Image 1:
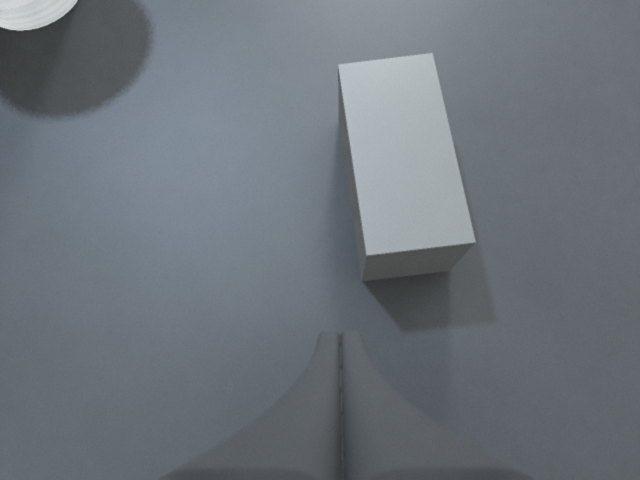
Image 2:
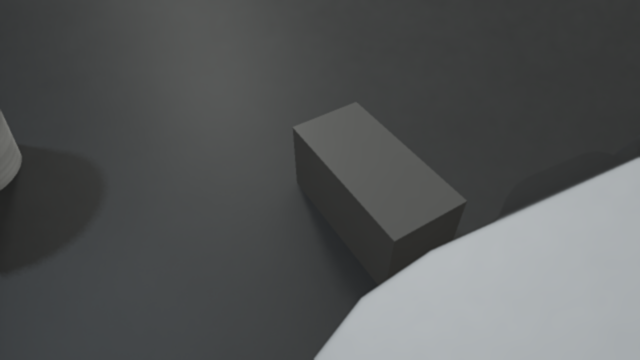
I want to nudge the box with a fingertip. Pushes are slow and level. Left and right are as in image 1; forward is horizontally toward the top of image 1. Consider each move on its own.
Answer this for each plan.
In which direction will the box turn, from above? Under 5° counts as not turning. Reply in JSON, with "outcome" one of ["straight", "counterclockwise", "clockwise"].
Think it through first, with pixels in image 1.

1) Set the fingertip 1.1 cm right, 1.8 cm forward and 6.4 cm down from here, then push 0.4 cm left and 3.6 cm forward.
Center of mass: (395, 171)
Path: (370, 321) to (357, 228)
Looking along the push, its line passes 1.7 cm left of the center of mass.
Pushing on the left turns it clockwise.
Answer: {"outcome": "clockwise"}

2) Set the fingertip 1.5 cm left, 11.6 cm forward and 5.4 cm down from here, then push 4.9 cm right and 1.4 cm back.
Center of mass: (395, 171)
Path: (301, 81) to (424, 107)
Looking along the push, its line passes 3.1 cm left of the center of mass.
Pushing on the left turns it clockwise.
Answer: {"outcome": "clockwise"}

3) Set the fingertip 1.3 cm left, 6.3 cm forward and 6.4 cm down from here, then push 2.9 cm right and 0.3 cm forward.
Center of mass: (395, 171)
Path: (304, 208) to (378, 199)
Looking along the push, its line passes 0.6 cm right of the center of mass.
Pushing on the right turns it counterclockwise.
Answer: {"outcome": "counterclockwise"}

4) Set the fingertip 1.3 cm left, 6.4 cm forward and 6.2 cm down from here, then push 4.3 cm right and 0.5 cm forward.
Center of mass: (395, 171)
Path: (306, 203) to (415, 190)
Looking along the push, its line passes 0.5 cm right of the center of mass.
Pushing on the right turns it counterclockwise.
Answer: {"outcome": "counterclockwise"}
